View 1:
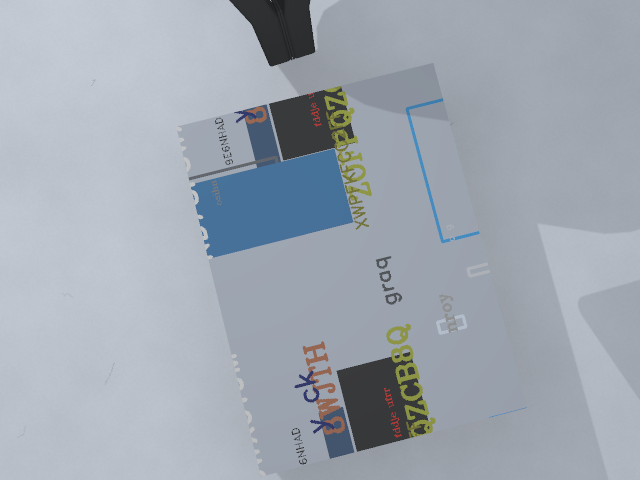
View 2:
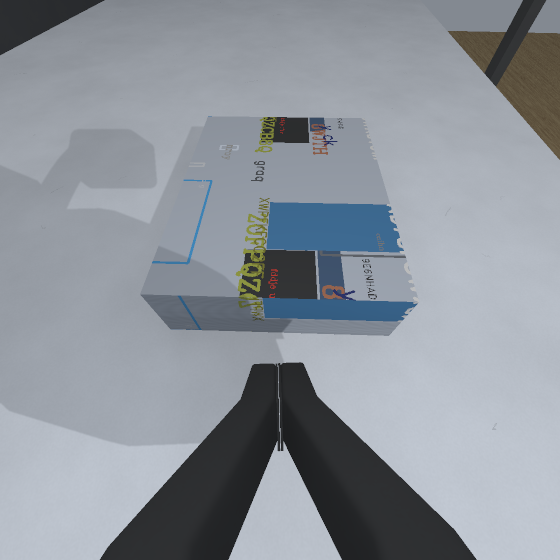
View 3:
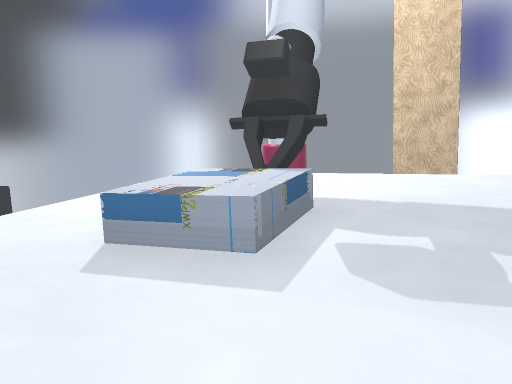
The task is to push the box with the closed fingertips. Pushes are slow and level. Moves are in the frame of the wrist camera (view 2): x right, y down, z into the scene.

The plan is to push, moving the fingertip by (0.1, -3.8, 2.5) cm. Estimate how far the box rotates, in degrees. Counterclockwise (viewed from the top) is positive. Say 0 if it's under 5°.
0

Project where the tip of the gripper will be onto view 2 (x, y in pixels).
(280, 281)

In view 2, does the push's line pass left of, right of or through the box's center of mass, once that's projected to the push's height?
Through it

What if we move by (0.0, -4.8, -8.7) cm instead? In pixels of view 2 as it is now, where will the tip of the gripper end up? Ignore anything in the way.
(265, 20)

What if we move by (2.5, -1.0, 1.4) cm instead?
(338, 346)

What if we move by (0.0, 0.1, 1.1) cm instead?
(278, 377)

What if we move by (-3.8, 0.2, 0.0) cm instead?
(174, 388)

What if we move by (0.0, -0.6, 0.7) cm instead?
(278, 362)

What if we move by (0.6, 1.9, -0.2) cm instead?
(296, 438)
